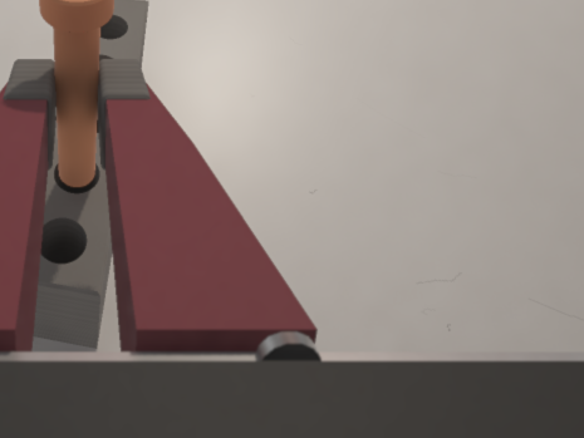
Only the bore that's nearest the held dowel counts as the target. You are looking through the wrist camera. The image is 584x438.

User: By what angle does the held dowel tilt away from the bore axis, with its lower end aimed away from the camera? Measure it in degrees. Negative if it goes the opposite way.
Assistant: 0.0

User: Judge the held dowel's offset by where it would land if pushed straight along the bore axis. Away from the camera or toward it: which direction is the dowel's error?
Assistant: Toward the camera.

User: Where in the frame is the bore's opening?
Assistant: (76, 173)

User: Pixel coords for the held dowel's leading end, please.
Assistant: (76, 173)

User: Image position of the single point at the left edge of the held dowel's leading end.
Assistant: (62, 173)

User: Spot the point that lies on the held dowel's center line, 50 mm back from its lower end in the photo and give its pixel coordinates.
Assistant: (76, 30)

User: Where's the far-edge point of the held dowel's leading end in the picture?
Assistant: (76, 162)

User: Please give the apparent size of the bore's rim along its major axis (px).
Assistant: 46 px

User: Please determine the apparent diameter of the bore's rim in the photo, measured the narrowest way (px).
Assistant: 39 px

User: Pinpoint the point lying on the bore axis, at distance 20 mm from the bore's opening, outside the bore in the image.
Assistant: (76, 126)

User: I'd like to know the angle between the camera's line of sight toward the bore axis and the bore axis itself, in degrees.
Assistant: 33.5°

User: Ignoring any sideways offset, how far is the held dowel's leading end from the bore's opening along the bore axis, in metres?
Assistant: 0.002 m

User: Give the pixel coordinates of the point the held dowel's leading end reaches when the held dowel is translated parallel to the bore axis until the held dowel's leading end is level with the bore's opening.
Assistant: (76, 177)
